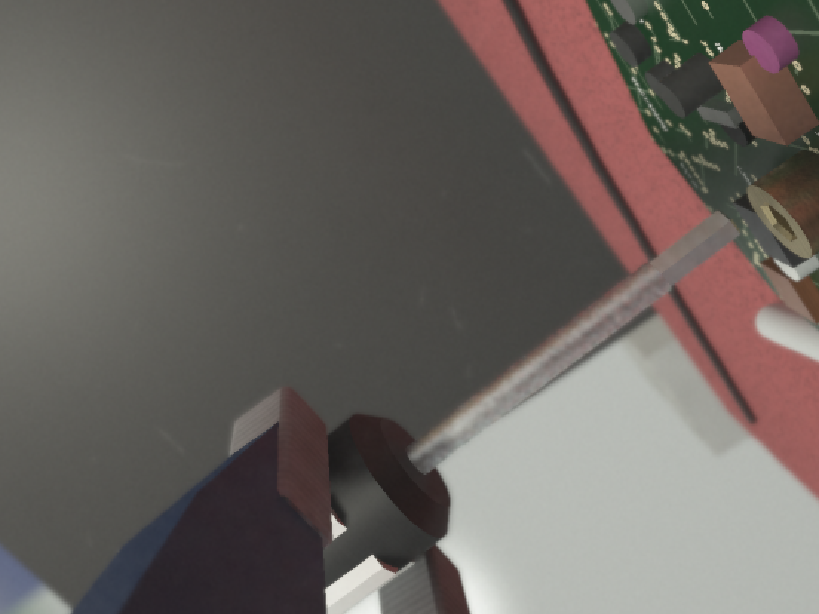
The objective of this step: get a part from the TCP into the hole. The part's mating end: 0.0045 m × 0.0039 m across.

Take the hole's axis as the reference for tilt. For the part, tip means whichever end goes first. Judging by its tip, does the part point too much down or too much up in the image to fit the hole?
up
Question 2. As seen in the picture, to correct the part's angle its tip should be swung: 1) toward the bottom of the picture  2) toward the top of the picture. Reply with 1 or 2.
1
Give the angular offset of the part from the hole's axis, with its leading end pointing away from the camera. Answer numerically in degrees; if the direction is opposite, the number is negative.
-2
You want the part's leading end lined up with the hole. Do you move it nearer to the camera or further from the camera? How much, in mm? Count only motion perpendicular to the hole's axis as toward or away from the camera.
4.3 mm nearer
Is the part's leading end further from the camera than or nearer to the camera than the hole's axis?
further
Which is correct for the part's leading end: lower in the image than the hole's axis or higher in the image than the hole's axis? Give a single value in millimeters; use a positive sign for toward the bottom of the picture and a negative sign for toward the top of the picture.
-3.2
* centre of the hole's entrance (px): x=778, y=221
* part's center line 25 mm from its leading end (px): x=561, y=350
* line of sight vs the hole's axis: 76°
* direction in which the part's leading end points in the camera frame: [0.73, -0.63, -0.26]
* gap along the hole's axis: 3.0 mm
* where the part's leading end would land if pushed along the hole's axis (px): x=752, y=206
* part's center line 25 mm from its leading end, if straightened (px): x=553, y=341
